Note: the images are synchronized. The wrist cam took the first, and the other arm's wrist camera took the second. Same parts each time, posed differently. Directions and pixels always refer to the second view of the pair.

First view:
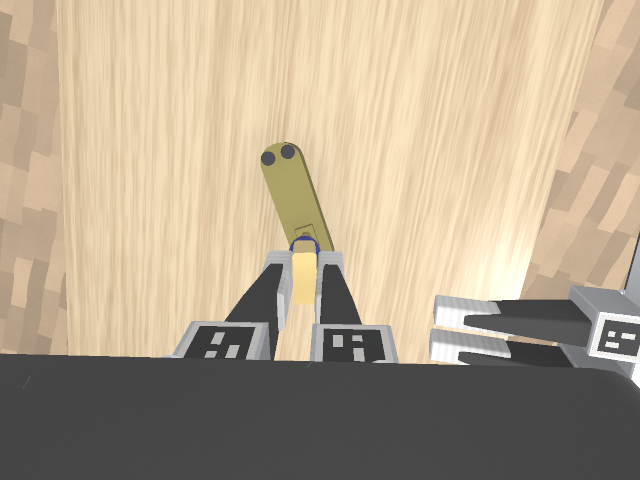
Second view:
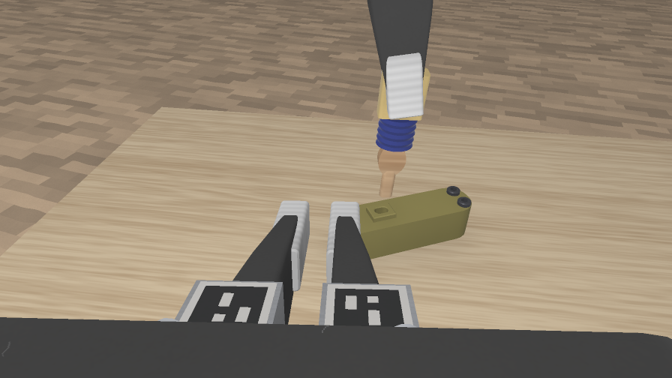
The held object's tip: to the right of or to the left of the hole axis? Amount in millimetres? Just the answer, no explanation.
right, 1.2 mm

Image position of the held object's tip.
(385, 195)

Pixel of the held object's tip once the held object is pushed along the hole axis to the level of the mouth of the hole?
(383, 209)

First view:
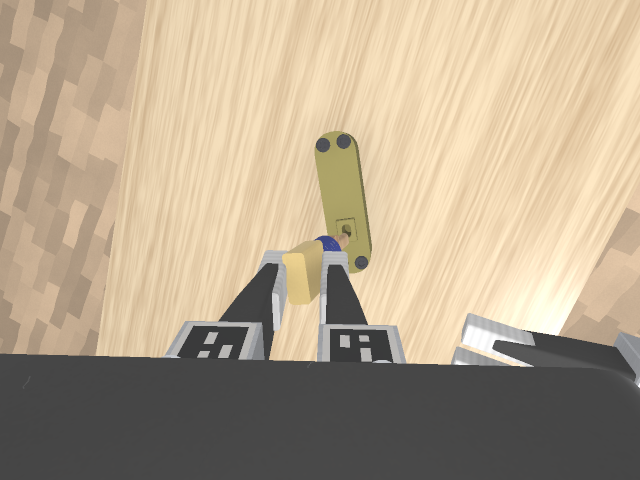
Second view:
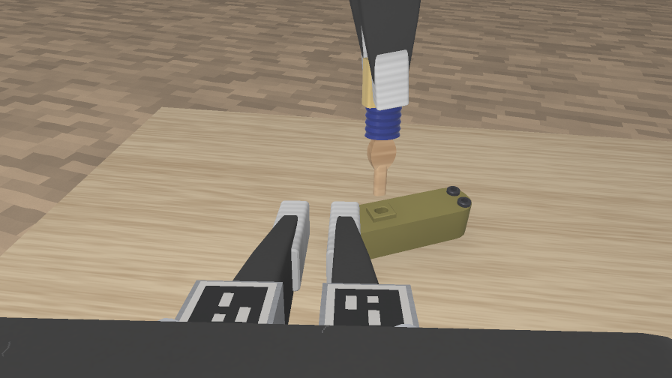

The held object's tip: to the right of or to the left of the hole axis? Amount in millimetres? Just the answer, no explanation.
left, 1.5 mm

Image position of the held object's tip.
(379, 194)

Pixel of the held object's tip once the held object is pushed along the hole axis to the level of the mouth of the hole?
(378, 210)

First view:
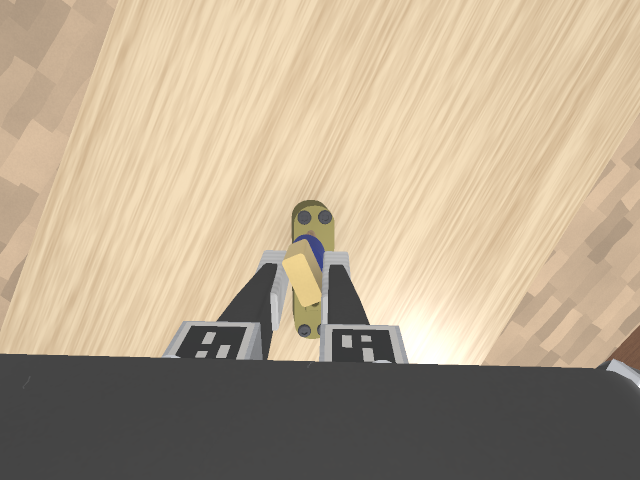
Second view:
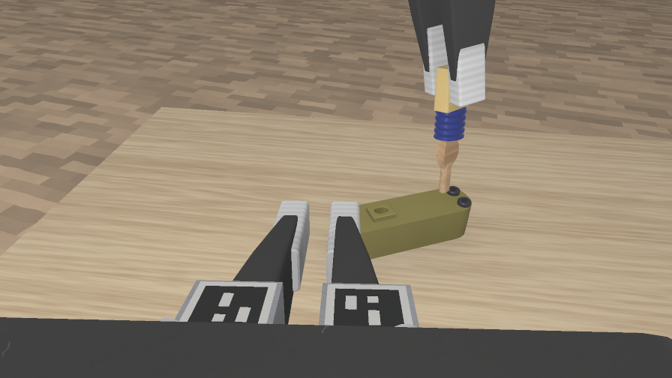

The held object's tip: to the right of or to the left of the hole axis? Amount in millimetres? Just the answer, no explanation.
right, 28.1 mm

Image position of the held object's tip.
(443, 190)

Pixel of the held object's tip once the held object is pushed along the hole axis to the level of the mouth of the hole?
(443, 194)

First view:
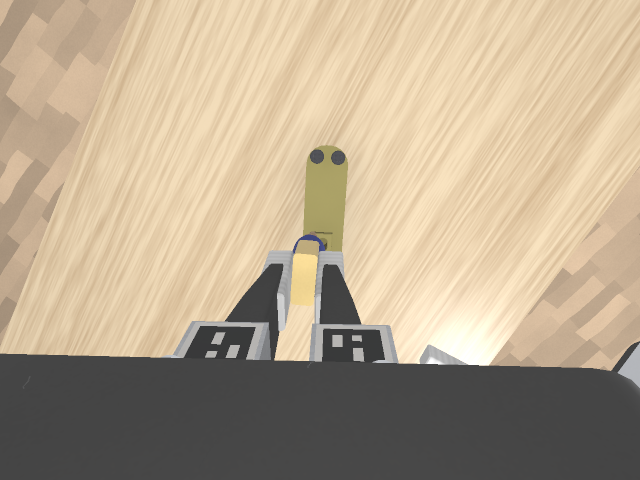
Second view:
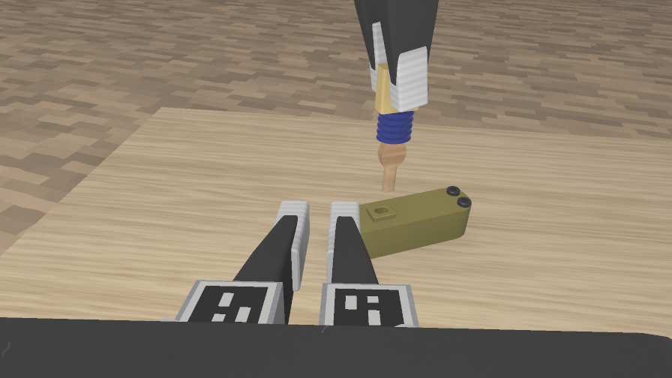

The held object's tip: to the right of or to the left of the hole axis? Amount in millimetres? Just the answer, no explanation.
right, 2.2 mm

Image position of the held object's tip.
(388, 190)

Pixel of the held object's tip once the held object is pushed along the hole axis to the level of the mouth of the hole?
(386, 202)

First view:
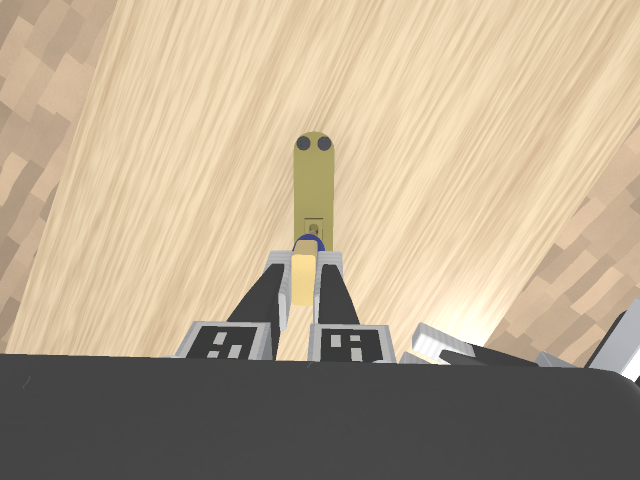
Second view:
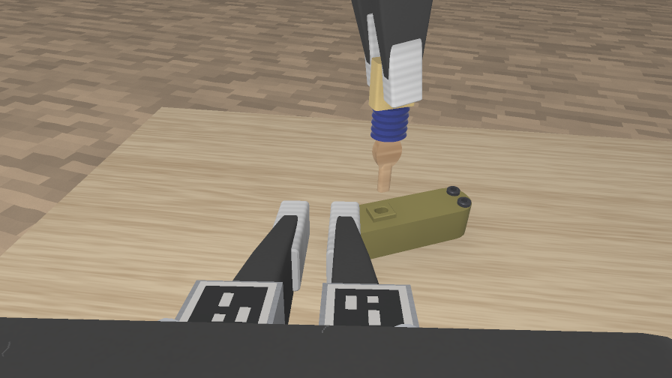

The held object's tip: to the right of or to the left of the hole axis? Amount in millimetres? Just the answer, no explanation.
0.0 mm

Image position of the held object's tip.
(383, 190)

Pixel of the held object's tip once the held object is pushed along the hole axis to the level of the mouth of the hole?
(381, 209)

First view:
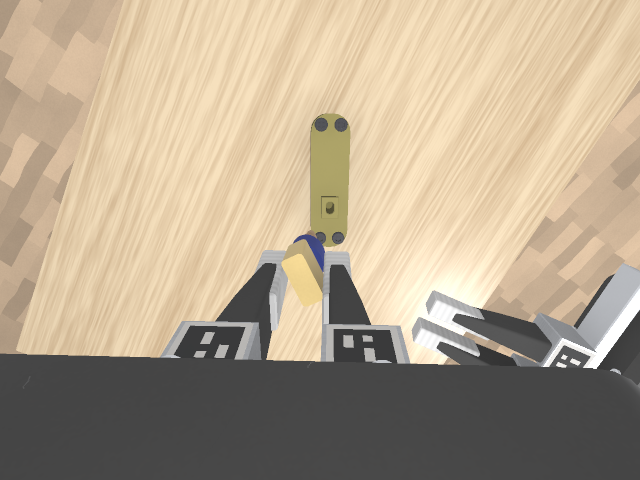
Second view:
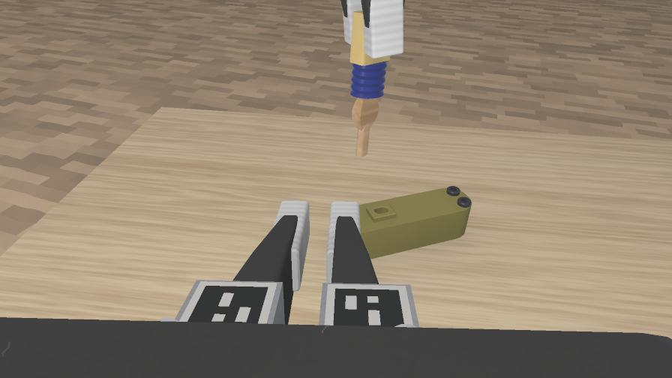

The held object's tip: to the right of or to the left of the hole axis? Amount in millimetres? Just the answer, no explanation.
left, 11.1 mm

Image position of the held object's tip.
(361, 154)

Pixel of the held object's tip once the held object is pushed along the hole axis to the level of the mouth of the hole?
(358, 200)
